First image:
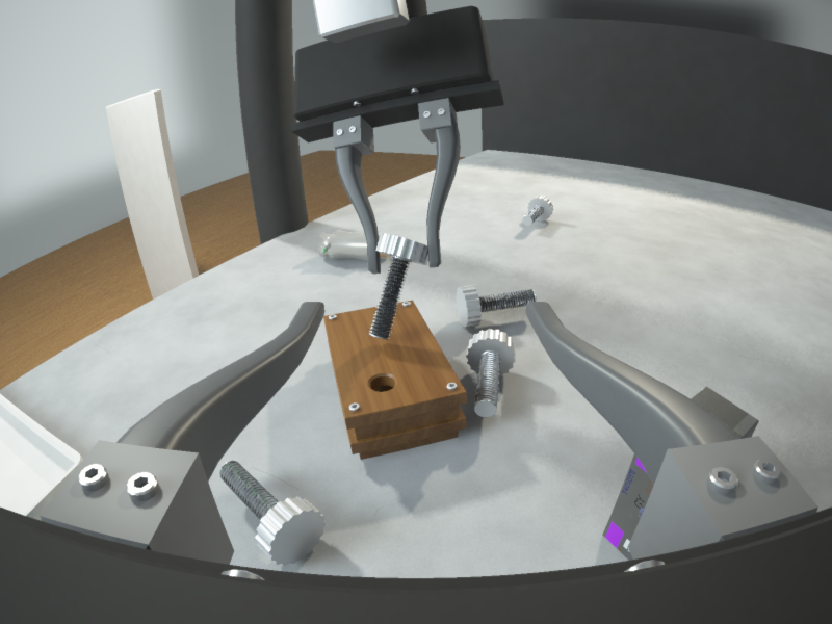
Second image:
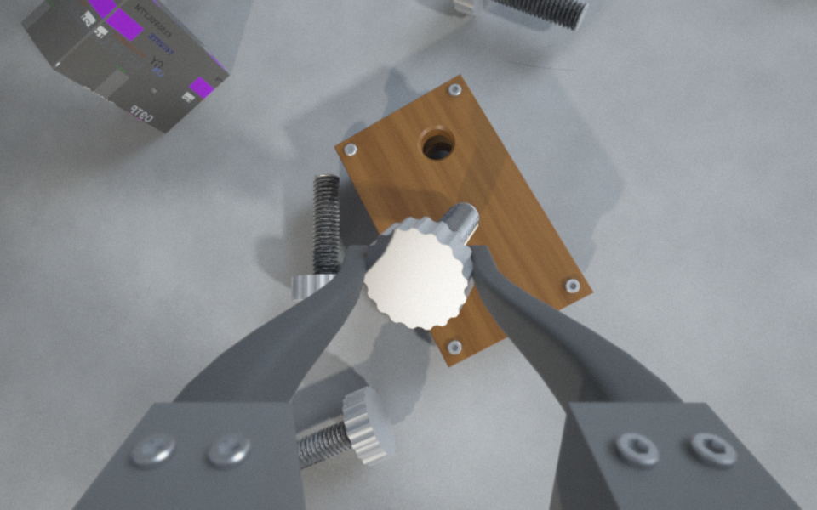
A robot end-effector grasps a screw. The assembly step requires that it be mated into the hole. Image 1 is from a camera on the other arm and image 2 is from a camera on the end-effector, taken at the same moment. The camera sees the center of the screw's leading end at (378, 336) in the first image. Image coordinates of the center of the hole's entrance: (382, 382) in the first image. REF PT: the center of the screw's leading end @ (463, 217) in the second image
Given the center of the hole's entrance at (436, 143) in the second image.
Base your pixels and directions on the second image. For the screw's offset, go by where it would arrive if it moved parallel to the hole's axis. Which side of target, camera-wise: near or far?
Near.
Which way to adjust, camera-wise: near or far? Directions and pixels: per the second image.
Far.
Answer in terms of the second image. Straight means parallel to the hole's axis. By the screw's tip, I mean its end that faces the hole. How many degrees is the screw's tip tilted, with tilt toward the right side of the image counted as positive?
18°
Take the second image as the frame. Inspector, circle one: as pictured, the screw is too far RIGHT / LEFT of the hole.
Right
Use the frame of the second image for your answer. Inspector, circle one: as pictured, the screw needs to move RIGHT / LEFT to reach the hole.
Left
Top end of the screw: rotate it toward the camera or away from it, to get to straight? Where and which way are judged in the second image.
Away
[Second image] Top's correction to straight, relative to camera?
27° away from the camera.
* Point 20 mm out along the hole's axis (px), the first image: (378, 348)
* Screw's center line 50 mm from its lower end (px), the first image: (404, 248)
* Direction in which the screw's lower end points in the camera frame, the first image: [-0.28, 0.96, 0.06]
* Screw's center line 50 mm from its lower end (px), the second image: (417, 274)
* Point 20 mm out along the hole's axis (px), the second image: (431, 121)
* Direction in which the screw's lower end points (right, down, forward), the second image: [0.35, -0.38, 0.86]
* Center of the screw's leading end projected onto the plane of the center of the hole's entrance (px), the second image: (464, 220)
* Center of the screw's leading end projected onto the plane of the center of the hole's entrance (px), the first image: (379, 345)
